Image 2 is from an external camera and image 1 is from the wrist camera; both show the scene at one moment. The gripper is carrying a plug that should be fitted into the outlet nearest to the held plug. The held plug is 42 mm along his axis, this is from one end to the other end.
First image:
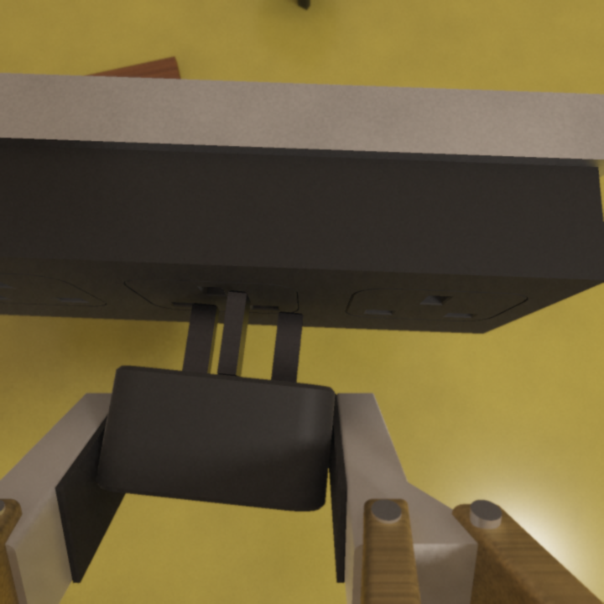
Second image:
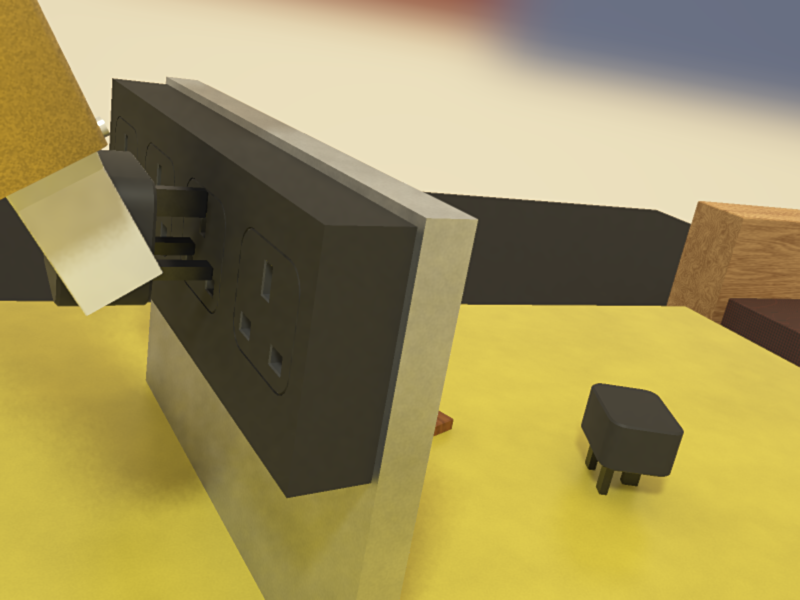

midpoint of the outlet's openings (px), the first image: (218, 298)
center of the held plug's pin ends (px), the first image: (244, 301)
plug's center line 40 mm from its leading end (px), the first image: (221, 477)
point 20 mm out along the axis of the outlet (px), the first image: (212, 378)
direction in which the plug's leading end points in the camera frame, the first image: [0.10, -0.97, 0.22]
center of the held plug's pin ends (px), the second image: (204, 227)
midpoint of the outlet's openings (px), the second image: (201, 244)
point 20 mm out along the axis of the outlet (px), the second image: (134, 243)
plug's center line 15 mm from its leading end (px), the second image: (152, 225)
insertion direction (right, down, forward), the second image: [0.85, -0.03, 0.52]
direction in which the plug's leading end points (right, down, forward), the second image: [0.88, -0.01, 0.47]
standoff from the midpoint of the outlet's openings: 2.1 mm
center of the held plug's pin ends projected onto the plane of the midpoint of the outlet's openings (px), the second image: (211, 227)
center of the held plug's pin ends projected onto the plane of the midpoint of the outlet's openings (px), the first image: (244, 292)
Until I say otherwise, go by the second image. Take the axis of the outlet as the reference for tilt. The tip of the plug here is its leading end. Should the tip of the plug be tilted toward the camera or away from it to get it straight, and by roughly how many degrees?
Away from the camera, 3.4°
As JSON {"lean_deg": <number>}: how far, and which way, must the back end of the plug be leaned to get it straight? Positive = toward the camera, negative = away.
{"lean_deg": 3.4}
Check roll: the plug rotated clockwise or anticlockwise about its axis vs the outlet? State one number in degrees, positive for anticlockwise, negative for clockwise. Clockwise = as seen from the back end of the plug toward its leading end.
0.0
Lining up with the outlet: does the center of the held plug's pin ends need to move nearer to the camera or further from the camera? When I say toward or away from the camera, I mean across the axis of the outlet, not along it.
further
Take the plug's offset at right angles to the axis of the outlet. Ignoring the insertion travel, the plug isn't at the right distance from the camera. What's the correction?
Move it farther from the camera.
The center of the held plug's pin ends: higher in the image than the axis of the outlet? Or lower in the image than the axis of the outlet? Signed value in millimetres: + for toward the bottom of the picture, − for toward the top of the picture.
-5.0
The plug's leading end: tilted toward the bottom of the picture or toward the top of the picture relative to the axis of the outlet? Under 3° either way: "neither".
neither
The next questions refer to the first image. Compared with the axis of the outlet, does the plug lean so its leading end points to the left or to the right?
right
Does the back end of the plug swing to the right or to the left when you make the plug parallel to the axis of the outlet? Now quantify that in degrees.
right, 3.4°
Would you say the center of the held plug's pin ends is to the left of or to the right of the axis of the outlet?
right
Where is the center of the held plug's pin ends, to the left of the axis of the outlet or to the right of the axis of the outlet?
right
